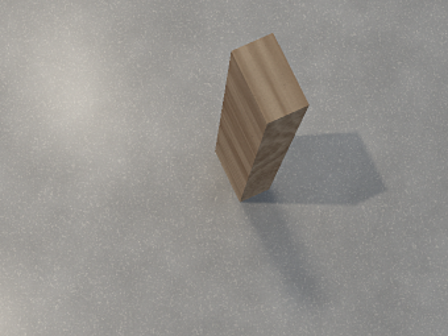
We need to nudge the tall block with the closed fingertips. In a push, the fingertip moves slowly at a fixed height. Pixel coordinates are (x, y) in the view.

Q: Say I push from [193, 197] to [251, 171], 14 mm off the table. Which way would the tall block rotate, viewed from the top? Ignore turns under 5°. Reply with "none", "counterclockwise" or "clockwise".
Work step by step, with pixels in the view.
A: In the view, it goes mostly right.
The center of mass is at [253, 132]. Projected to the push's height, it's at [245, 159].
The push's line passes below the center of mass.
Pushing right, below the center of mass, turns it counterclockwise.
Answer: counterclockwise
